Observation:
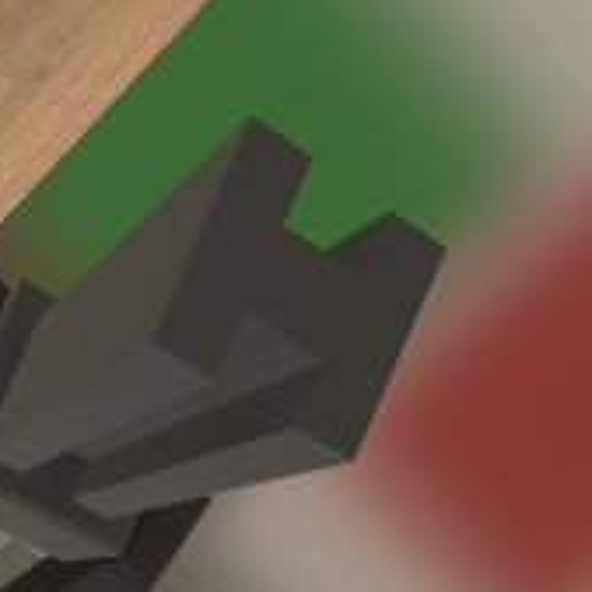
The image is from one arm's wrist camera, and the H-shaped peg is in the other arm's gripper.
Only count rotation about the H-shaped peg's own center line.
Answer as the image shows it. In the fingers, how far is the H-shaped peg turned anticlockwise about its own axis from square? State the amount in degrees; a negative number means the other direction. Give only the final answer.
18

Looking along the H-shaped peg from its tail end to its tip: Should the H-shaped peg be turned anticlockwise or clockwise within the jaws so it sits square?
anticlockwise

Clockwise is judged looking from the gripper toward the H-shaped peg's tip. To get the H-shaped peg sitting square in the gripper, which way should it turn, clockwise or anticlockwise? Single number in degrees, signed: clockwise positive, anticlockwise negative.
-18

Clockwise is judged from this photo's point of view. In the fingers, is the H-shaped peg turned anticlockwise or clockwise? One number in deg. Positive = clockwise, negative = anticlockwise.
-18
